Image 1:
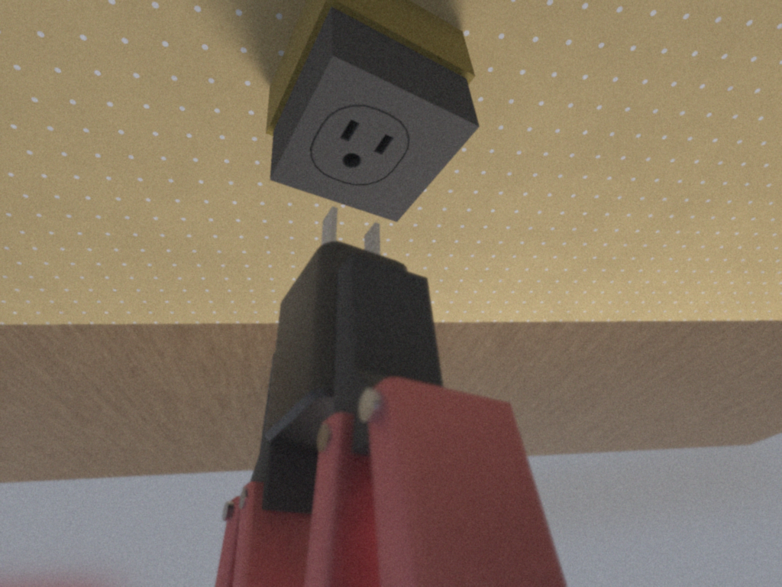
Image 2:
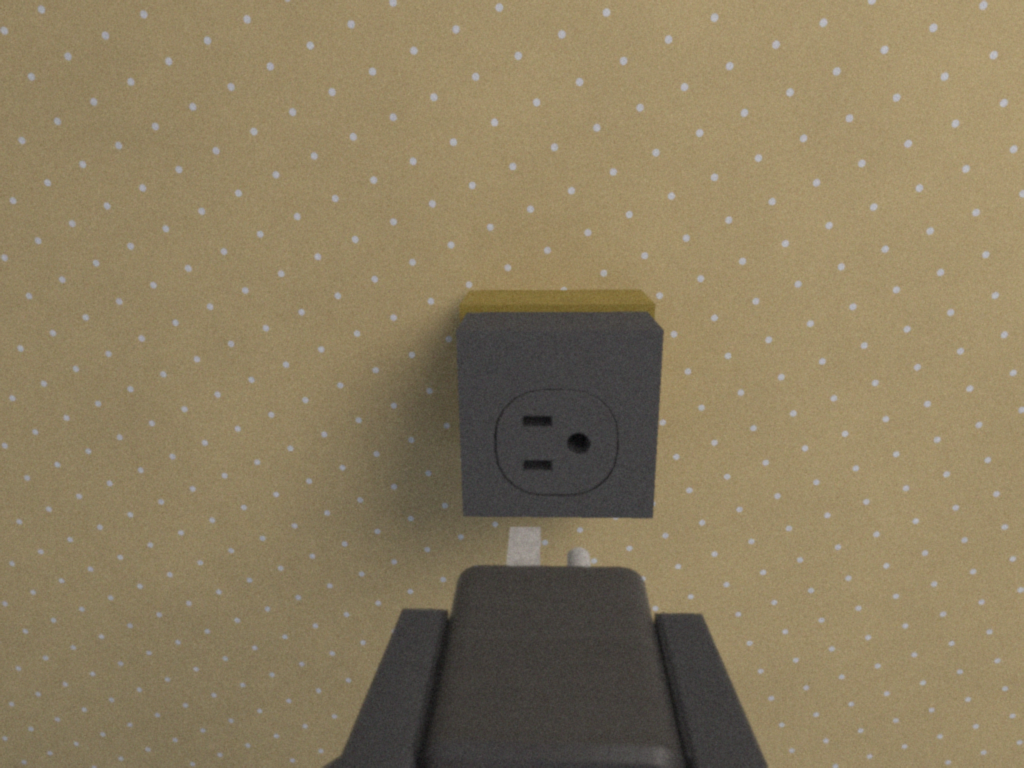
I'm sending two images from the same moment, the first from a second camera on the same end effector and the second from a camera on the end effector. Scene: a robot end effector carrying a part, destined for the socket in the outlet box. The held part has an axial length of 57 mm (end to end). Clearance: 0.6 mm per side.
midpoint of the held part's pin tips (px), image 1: (343, 232)
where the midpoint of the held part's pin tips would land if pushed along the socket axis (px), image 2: (547, 473)
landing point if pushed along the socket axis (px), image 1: (339, 134)
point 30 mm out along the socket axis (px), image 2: (559, 495)
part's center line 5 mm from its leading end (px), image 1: (342, 246)
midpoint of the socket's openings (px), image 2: (556, 444)
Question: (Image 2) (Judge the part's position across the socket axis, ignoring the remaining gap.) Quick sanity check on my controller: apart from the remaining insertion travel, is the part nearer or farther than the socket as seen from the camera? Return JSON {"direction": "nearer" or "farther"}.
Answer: {"direction": "farther"}
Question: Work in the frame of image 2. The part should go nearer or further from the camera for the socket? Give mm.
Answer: Nearer, 8.3 mm.
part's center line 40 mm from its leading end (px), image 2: (550, 713)
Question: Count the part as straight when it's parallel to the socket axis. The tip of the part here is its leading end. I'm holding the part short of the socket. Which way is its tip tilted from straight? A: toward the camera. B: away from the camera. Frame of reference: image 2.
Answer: A
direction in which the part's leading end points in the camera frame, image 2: [0.05, -0.35, 0.93]
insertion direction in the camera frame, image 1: [-0.08, -0.84, 0.53]
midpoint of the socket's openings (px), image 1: (359, 148)
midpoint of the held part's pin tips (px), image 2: (550, 555)
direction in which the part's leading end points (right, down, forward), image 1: [-0.03, -0.82, 0.57]
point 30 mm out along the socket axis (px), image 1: (364, 216)
